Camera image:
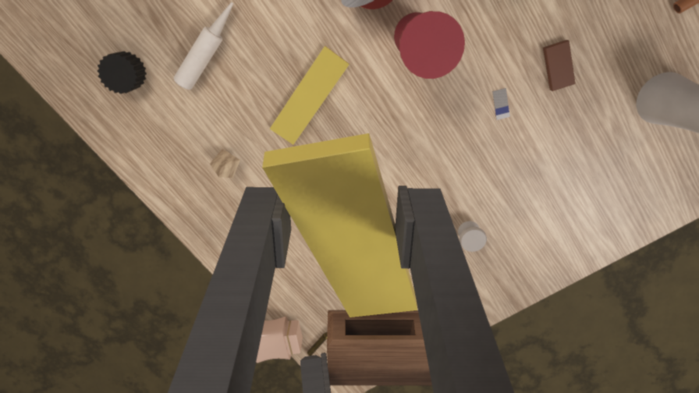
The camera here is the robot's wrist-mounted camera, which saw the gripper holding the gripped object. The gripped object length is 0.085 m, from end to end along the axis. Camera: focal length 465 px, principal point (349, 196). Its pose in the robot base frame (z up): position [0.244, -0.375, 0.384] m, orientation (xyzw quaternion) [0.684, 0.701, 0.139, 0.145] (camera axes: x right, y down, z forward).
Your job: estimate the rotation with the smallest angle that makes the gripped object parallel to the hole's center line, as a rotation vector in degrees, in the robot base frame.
[-6, -3, -13]
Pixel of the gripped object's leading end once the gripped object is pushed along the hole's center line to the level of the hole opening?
(380, 321)
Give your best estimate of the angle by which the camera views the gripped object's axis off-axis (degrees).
26
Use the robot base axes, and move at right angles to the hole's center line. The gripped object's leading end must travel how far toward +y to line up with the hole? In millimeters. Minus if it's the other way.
-0.3
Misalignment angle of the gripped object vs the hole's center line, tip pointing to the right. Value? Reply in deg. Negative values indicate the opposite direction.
14
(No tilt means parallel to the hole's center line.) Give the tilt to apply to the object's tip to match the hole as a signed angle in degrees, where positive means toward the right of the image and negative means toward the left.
-14°
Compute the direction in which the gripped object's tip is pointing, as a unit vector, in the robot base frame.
[0.85, 0.25, -0.47]
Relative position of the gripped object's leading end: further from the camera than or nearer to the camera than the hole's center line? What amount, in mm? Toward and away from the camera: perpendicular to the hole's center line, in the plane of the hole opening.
2.4 mm further
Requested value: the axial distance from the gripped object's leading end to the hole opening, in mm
11.0
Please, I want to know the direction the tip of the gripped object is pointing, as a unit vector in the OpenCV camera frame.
[0.23, 0.60, 0.77]
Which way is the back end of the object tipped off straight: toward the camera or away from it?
The back end is tipped toward the camera.
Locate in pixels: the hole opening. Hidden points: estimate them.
(380, 327)
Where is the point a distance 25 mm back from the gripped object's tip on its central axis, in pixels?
(369, 275)
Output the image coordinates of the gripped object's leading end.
(382, 307)
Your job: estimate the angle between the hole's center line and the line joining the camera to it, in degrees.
26
